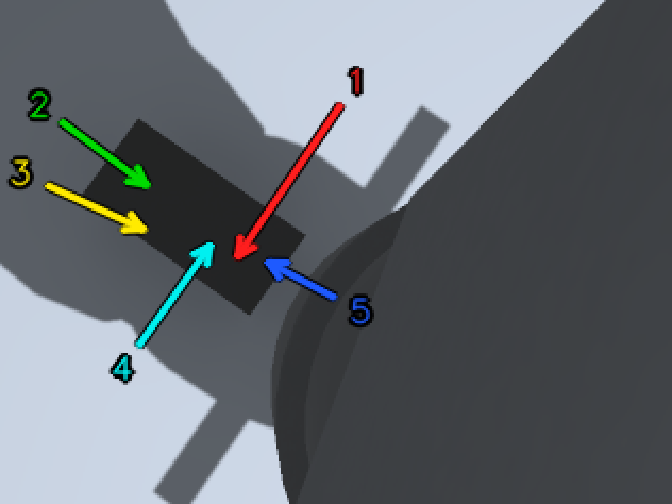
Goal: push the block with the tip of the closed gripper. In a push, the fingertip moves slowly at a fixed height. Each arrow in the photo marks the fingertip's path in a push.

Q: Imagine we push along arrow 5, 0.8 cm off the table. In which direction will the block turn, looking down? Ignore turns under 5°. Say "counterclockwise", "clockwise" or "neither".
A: neither
